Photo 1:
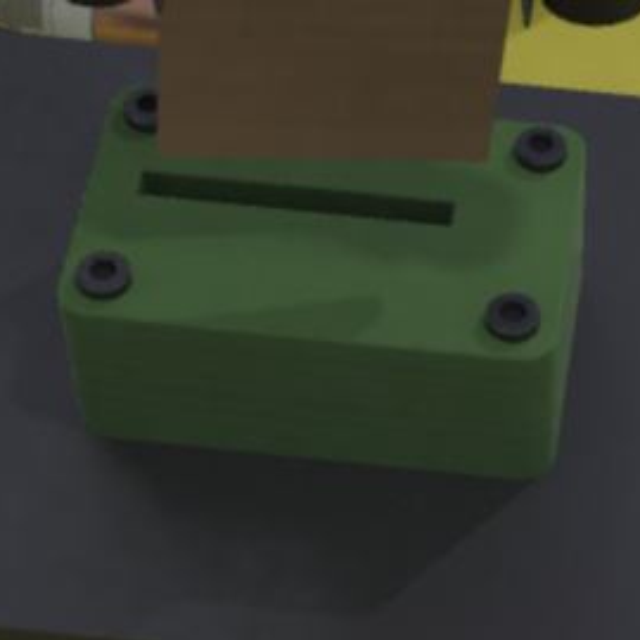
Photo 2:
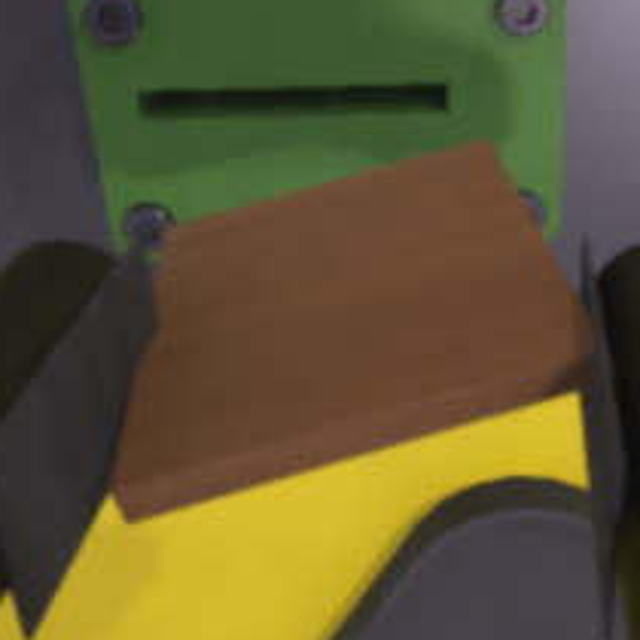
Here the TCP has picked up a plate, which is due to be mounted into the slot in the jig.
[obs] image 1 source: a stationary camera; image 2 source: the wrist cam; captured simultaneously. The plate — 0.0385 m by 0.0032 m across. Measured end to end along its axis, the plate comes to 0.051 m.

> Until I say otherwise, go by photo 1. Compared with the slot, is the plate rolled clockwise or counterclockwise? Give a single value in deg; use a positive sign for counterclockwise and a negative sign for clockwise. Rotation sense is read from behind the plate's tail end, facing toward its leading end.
12
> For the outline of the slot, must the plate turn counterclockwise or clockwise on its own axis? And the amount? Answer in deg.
clockwise, 12°
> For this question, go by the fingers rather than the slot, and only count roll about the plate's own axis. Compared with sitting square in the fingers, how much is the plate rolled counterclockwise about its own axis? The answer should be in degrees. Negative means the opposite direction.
12
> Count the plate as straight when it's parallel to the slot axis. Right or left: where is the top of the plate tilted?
right
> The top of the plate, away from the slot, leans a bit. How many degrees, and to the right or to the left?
6° to the right
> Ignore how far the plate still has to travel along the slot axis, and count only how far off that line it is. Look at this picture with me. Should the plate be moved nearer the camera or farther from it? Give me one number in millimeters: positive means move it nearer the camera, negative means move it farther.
-7 mm
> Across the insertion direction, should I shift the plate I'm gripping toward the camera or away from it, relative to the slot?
I should shift it away from the camera.
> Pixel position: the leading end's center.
(323, 150)
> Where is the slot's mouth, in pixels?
(295, 197)
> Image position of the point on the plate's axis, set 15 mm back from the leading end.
(330, 59)
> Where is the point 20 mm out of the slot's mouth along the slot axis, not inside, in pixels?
(284, 82)
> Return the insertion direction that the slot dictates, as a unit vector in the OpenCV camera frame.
[-0.05, 0.57, 0.82]
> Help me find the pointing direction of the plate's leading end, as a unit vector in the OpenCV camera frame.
[-0.16, 0.56, 0.81]
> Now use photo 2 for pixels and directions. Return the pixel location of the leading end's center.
(333, 193)
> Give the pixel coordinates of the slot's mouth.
(294, 102)
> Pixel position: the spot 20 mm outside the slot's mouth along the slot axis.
(277, 156)
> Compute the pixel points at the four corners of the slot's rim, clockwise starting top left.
(134, 91), (447, 84), (448, 113), (139, 121)
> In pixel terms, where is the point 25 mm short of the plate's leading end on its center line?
(347, 286)
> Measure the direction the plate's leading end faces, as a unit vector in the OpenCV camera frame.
[-0.19, -0.45, 0.87]
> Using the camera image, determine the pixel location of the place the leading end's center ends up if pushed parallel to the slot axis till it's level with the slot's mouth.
(340, 147)
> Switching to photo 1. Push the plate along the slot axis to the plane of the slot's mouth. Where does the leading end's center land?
(330, 239)
